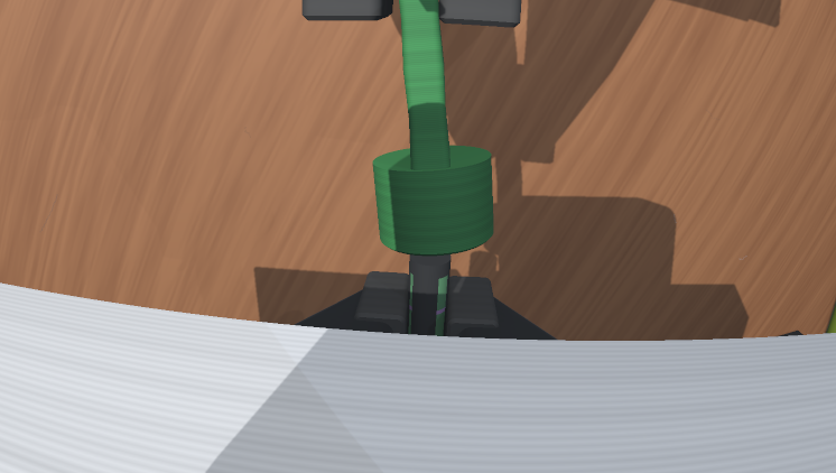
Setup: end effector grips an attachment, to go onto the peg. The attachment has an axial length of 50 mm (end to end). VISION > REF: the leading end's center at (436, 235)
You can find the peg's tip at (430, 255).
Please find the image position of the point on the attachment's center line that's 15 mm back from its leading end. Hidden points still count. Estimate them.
(427, 94)
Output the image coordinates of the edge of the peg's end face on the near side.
(429, 265)
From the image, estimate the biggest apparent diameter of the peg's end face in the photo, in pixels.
41 px
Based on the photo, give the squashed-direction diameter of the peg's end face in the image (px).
19 px
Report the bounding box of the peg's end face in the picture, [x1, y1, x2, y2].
[409, 246, 450, 265]
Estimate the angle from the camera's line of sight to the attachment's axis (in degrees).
70°
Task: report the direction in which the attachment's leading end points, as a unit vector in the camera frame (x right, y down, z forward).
[0.08, 0.95, 0.29]
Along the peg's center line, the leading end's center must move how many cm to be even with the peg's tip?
1.27 cm
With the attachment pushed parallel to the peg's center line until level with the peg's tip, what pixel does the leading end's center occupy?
(430, 331)
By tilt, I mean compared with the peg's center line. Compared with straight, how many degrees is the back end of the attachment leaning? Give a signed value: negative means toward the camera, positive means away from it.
+5°
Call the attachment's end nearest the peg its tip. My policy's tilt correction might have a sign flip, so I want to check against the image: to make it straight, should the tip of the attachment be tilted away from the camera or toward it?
The tip should be tilted away from the camera.
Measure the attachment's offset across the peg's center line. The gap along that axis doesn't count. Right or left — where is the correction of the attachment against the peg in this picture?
Left
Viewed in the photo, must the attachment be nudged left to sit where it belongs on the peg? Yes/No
Yes
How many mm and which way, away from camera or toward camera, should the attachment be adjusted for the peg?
19.4 mm away from the camera.
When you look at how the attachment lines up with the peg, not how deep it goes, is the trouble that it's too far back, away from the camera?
No
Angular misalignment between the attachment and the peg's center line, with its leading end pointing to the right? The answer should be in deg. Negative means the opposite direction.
7
